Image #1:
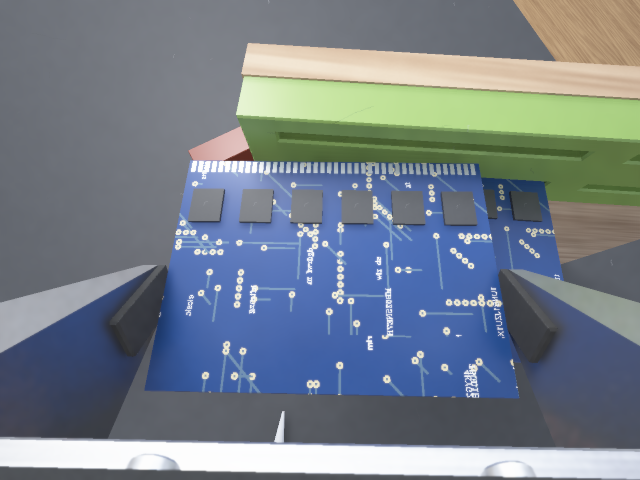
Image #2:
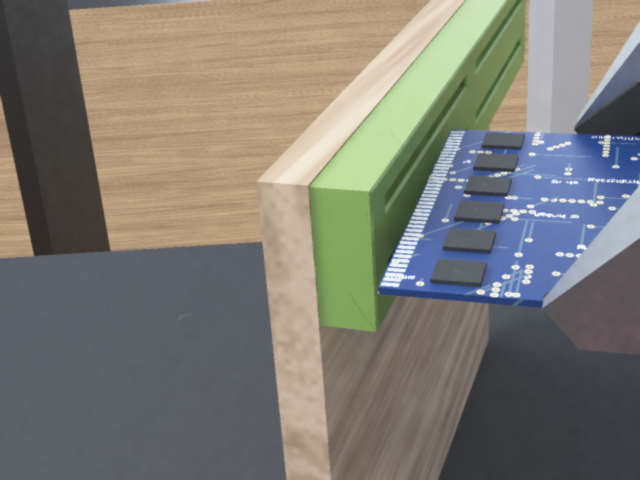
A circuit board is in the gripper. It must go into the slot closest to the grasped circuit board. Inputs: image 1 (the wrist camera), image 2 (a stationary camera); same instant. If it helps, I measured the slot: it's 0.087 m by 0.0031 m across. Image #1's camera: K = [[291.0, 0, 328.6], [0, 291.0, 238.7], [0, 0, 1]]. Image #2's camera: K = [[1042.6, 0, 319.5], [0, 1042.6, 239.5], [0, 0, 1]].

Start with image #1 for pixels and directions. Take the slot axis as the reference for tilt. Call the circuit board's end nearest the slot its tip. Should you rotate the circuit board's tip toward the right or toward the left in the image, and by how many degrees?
Toward the right, 2.7°
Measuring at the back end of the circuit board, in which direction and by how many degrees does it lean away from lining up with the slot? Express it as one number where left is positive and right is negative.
-2.7°
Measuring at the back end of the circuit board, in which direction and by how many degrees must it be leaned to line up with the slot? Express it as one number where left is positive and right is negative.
+2.7°
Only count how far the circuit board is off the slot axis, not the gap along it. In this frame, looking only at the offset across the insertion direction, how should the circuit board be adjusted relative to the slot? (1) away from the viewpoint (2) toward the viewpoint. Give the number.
2
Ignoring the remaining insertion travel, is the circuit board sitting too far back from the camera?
Yes.
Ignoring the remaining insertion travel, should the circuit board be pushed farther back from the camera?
No.
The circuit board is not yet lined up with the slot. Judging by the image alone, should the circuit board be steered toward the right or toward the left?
Toward the right
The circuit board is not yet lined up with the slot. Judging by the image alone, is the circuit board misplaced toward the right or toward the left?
Toward the left
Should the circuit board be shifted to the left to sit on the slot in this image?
No
